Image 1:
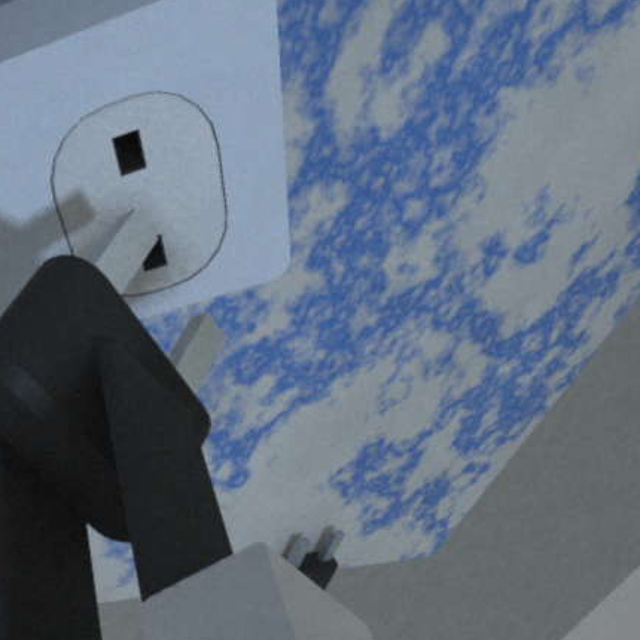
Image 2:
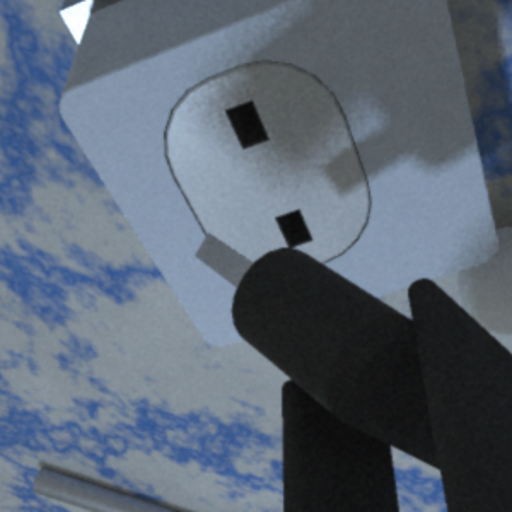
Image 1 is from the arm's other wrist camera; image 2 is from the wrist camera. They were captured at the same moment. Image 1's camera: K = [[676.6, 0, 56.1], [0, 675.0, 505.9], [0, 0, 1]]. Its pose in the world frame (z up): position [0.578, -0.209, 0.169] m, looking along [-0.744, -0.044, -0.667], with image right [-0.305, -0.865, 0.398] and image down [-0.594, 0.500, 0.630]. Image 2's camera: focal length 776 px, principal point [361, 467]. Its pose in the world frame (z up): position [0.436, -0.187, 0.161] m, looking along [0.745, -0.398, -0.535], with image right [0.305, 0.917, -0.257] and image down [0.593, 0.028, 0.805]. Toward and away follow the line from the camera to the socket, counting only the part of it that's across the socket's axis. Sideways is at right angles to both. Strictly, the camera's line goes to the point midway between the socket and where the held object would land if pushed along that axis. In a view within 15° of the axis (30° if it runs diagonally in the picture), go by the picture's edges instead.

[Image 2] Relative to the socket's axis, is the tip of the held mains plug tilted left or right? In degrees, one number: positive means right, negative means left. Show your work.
Tip at [265, 284]
30 mm back along its center line: [376, 364]
If it were straight, that would be at [268, 417]
The difference has a component of 109.0 px right
At about 7.27 px/mm, that's 109.0 / 7.27 = 15.0 mm
Its rear end leans asin(15.0 / 30) = 30° that way, so its tip points left
Answer: -30

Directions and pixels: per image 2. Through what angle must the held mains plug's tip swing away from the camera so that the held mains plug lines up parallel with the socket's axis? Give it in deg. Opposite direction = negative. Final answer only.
-12

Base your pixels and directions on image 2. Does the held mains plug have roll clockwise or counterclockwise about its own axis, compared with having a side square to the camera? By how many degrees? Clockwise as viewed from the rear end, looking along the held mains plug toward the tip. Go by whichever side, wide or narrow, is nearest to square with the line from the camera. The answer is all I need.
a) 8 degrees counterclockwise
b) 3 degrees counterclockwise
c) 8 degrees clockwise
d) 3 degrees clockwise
b

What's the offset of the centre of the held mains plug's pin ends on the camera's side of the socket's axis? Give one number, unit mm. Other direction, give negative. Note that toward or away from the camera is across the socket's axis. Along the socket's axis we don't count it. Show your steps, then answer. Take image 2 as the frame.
Image 2: tip at [265, 284], socket at [272, 180]
Image 1: tip at [176, 278], socket at [141, 206]
Let g be the gap along the axis, d the offset away from image 2's camera, and s the offset to the right in image 2
s ≈ -1.8 mm
In image 2 it looks 15.9 mm out along the axis: 0.49 g + 0.87 d + 0.01 s = 15.9
In image 1 it looks 13.0 mm out along the axis: 0.47 g - 0.81 d - 0.36 s = 13.0
Solving: g = 29.3 mm, d = 1.8 mm
Answer: -1.8

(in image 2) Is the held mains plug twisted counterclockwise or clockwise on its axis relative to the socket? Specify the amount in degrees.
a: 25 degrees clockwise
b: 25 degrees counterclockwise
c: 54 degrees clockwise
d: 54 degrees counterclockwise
b

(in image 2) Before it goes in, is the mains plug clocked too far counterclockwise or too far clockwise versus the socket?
counterclockwise

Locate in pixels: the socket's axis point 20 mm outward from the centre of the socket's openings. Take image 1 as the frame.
[156, 259]

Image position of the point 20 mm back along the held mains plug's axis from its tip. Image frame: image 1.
[128, 354]

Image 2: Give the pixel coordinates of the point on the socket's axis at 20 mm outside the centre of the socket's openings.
[274, 242]

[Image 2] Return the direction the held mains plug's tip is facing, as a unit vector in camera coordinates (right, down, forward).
[-0.59, -0.51, 0.62]

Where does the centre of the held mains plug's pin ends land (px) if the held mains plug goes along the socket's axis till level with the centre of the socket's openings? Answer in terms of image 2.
[262, 189]

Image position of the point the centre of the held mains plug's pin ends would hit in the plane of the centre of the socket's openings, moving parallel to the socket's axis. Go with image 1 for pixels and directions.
[152, 198]

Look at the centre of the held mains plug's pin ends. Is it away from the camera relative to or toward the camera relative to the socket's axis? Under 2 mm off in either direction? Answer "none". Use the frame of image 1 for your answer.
none

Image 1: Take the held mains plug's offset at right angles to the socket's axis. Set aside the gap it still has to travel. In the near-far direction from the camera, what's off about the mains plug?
It's too near the camera.
